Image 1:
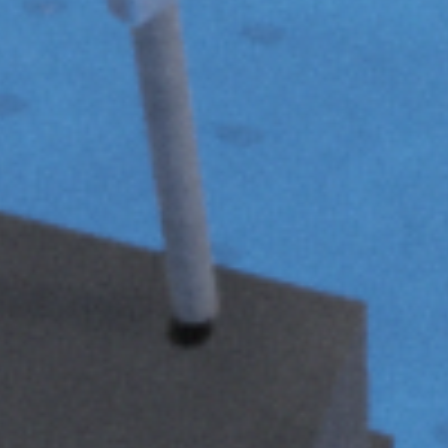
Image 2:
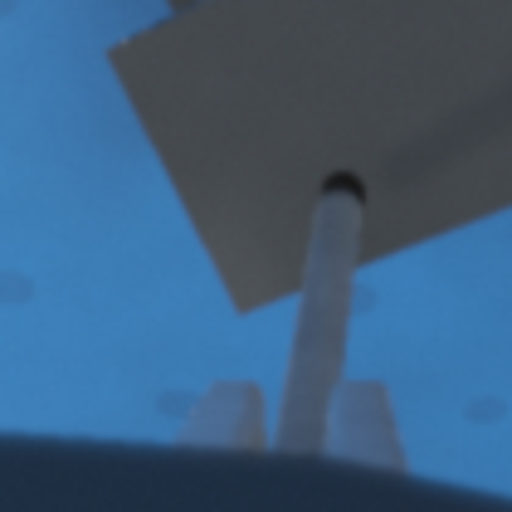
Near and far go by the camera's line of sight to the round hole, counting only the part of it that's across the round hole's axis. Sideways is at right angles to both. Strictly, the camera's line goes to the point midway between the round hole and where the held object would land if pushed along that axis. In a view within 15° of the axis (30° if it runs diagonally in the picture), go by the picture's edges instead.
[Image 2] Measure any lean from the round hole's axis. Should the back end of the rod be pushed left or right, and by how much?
Left, 8°
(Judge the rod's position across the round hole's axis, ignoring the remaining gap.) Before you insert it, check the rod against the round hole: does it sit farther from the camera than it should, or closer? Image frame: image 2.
Farther
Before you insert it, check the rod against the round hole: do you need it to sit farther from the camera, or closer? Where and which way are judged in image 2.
Closer
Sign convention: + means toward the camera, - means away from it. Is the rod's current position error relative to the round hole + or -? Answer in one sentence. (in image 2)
The error is -.
